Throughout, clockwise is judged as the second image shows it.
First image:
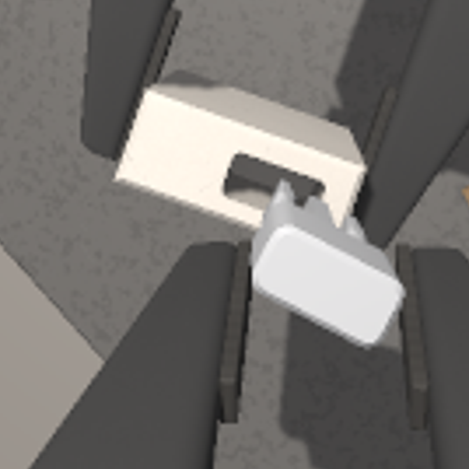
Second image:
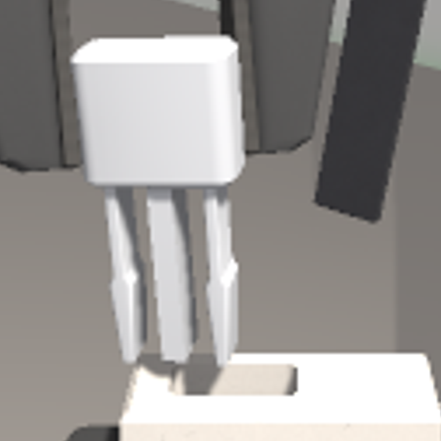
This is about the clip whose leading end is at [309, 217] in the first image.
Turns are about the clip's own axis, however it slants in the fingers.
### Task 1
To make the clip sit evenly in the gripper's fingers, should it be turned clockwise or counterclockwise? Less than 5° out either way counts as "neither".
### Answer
counterclockwise
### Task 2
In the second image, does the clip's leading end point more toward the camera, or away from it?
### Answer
away
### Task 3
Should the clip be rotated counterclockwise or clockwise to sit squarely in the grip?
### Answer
counterclockwise
